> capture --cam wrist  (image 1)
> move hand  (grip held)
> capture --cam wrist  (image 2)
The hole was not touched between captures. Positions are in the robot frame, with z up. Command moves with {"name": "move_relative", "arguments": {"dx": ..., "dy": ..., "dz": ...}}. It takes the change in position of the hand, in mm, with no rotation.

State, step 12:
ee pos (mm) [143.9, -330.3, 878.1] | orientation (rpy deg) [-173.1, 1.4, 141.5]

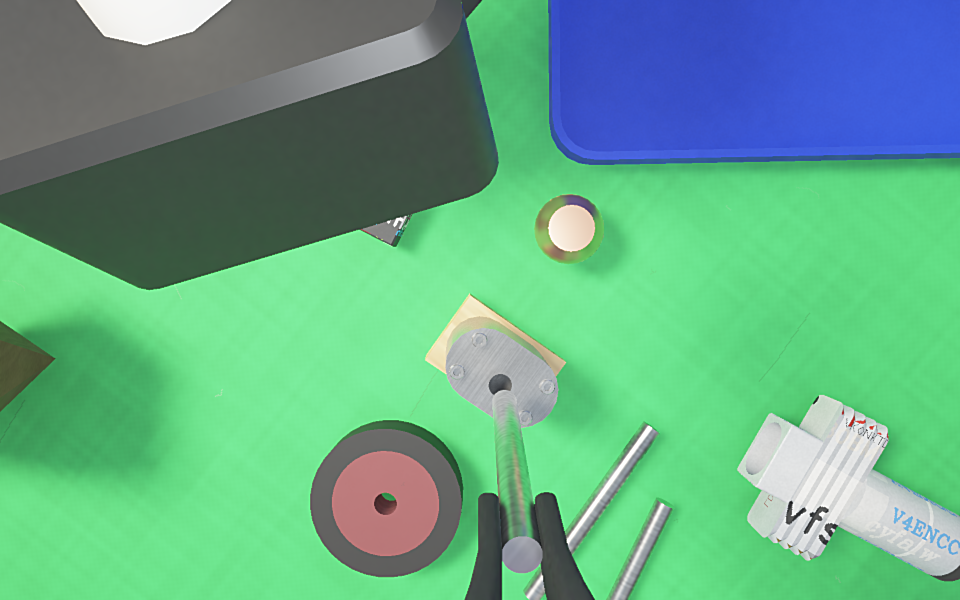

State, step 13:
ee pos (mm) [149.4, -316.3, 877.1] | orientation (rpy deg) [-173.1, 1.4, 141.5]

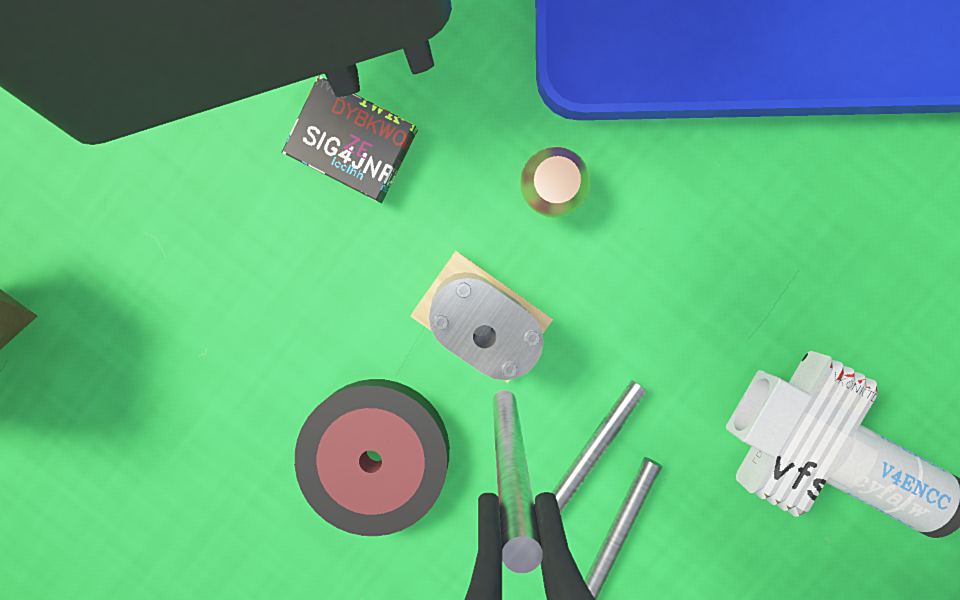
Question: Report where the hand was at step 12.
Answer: [143.9, -330.3, 878.1]
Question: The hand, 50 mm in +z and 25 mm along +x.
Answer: {"name": "move_relative", "arguments": {"dx": 25.0, "dy": 0.0, "dz": 50.0}}
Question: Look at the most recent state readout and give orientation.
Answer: [-173.1, 1.4, 141.5]
